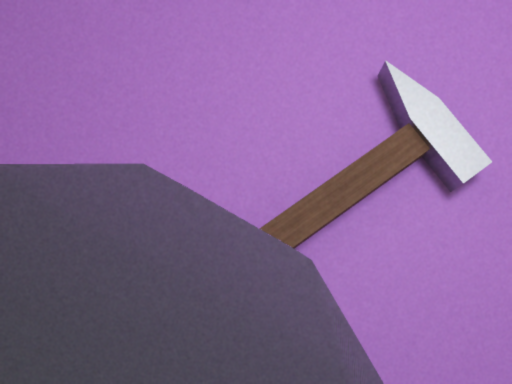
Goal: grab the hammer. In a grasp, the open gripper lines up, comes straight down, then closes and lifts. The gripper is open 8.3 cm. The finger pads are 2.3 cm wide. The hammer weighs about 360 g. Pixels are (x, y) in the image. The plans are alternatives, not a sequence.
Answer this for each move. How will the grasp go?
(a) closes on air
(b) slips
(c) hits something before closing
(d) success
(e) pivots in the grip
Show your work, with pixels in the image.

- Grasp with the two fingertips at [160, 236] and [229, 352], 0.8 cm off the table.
Way in: clear.
The fingers overlap it by 1.0 cm from their tips.
Width at the pads: 2.1 cm
Once gripped, the pads press on it head-on.
Weight: about 360 g
Center of mass: [419, 142], 17.3 cm horizontally from the middle of where it's gripped
That's more twist than the pads can resist.
Answer: e

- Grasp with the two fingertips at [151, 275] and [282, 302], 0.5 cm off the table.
Way in: clear.
The fingers overlap it by 1.3 cm from their tips.
Width at the pads: 4.4 cm
Once gripped, the pads press on it head-on.
Weight: about 360 g
Center of mass: [419, 142], 16.3 cm horizontally from the middle of where it's gripped
That's more twist than the pads can resist.
Answer: e
